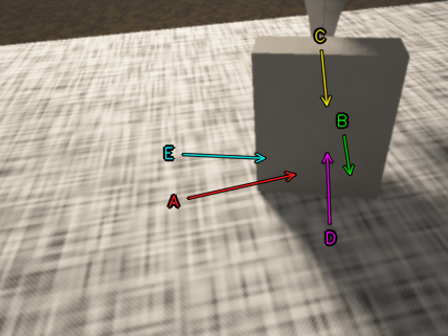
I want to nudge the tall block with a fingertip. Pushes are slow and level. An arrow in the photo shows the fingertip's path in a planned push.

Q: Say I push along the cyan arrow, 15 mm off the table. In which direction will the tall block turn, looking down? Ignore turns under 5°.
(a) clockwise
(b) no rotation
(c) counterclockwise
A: b

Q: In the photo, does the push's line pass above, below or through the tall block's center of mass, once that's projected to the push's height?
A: Through it

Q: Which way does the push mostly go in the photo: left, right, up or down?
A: right

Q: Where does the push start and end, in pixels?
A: From (183, 154) to (264, 158)
